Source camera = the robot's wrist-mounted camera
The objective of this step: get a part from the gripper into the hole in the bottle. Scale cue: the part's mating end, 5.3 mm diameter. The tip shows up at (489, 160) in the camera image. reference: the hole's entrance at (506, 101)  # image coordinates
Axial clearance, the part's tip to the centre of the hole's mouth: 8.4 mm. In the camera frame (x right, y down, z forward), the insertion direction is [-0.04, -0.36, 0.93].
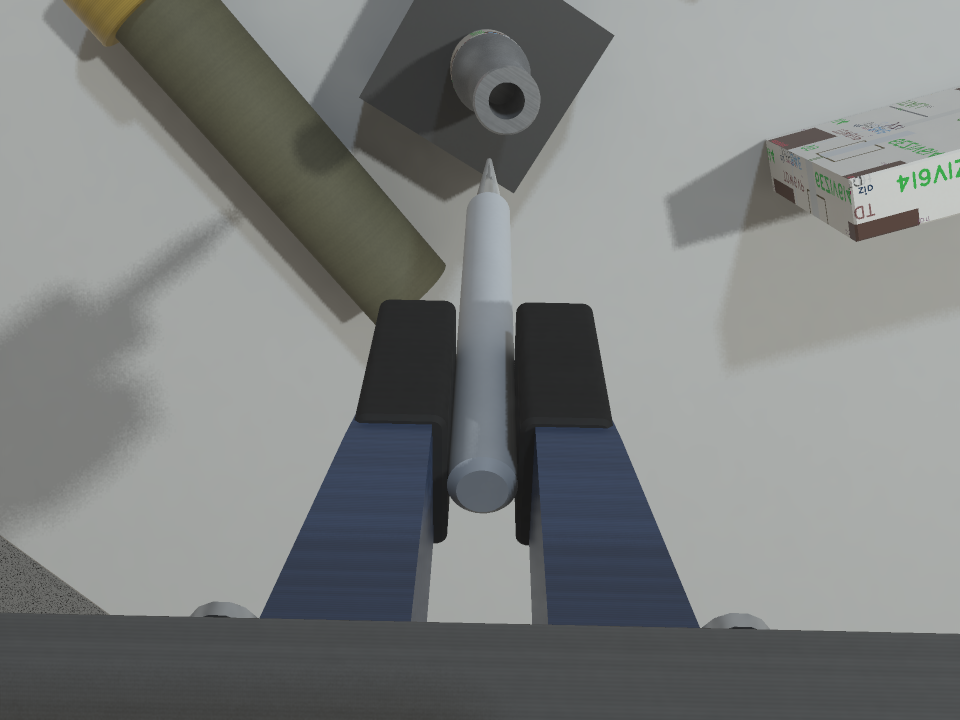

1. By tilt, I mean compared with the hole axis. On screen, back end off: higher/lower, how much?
Lower, 9°
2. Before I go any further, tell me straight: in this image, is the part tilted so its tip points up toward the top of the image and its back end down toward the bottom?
Yes
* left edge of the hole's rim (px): (488, 101)
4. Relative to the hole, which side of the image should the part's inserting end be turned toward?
Left
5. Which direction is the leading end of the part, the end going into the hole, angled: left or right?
right
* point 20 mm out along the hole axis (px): (514, 113)
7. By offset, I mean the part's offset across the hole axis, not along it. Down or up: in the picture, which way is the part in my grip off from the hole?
down
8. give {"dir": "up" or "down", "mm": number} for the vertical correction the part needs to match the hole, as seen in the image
{"dir": "up", "mm": 10.4}
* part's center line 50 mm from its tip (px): (486, 271)
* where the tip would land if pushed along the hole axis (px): (487, 153)
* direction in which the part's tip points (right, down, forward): [0.01, -0.51, 0.86]
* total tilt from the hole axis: 10°
